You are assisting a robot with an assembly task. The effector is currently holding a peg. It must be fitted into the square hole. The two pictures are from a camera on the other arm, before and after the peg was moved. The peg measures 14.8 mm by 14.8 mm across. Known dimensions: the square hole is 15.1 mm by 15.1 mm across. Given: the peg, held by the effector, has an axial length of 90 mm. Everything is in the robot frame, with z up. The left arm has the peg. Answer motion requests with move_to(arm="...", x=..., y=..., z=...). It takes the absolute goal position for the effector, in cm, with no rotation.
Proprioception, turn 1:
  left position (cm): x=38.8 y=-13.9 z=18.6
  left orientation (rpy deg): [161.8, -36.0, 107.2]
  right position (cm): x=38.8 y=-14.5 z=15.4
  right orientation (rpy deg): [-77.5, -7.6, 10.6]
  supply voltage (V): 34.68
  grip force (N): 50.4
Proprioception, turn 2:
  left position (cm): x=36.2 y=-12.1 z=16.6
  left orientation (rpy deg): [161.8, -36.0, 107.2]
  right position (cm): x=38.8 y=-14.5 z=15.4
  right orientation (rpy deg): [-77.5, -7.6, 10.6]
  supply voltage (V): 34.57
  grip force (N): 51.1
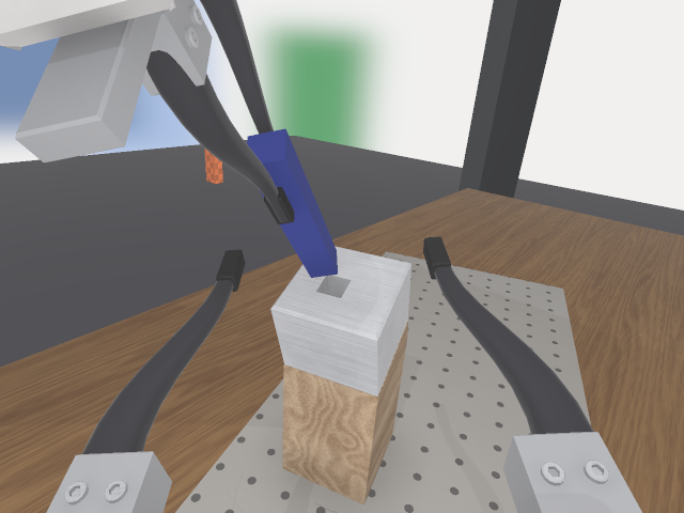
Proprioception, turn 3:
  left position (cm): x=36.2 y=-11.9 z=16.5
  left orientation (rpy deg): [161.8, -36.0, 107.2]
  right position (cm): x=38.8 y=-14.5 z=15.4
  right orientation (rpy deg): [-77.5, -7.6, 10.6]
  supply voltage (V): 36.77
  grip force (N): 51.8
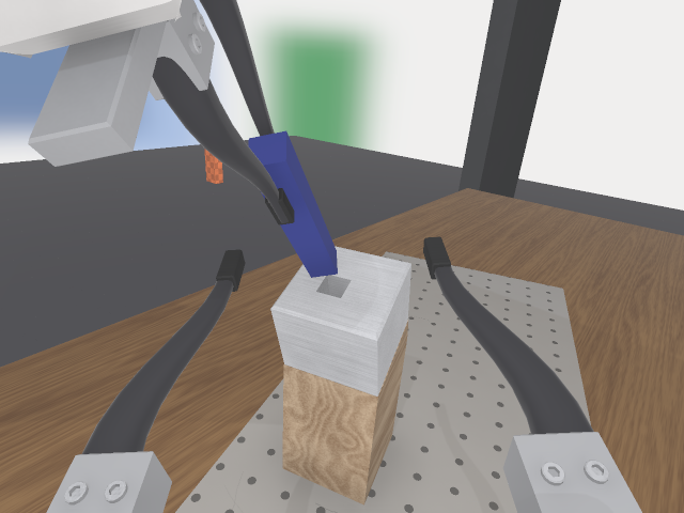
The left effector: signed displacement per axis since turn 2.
x=0.0 y=0.2 z=-0.1
